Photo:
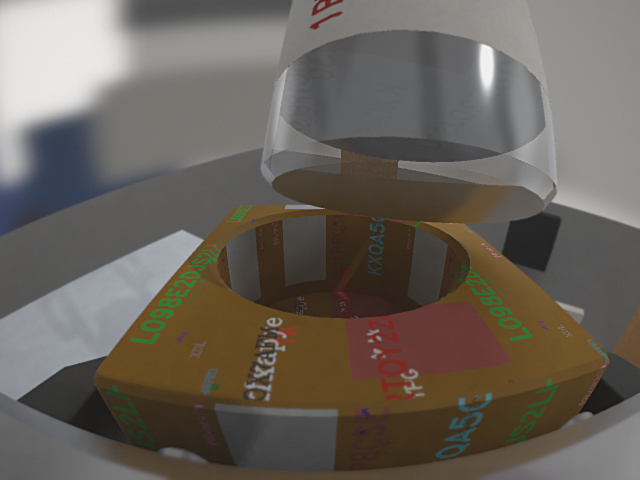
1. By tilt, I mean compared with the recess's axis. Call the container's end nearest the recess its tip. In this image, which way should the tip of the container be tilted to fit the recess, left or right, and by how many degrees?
Right, 2 degrees

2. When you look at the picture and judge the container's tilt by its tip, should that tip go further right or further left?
The tip should go further right.

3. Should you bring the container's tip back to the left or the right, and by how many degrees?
The right, 2°

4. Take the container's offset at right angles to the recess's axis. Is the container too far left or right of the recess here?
right

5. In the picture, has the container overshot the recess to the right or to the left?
It has overshot to the right.

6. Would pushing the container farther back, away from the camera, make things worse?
No

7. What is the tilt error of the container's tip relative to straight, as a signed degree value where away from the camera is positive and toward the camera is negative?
-24°

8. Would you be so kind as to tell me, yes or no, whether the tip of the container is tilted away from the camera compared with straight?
No
